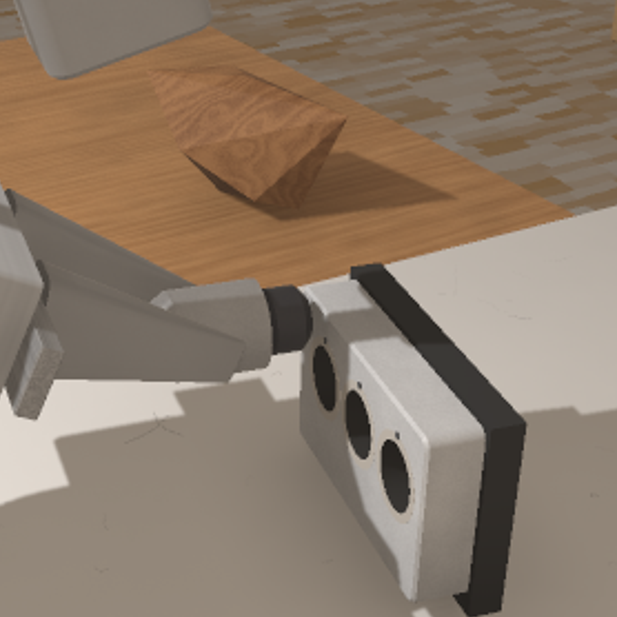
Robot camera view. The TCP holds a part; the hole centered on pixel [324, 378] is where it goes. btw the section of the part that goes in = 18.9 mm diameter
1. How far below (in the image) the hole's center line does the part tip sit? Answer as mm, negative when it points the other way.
-18.3
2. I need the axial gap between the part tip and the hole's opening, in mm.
3.7 mm
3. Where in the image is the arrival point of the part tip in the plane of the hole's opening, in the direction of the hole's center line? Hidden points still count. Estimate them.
(317, 314)
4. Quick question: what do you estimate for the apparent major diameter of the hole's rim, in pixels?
67 px
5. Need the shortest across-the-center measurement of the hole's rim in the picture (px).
21 px
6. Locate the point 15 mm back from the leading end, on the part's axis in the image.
(254, 324)
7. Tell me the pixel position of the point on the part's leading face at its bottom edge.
(308, 339)
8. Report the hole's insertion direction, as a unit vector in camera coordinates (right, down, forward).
[0.96, -0.17, 0.24]
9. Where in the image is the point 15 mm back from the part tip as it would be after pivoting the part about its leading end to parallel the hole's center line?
(254, 324)
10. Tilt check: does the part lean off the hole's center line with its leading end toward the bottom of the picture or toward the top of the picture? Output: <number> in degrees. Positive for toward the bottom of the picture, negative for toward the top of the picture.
0
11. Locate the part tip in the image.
(304, 316)
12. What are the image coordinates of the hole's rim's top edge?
(319, 345)
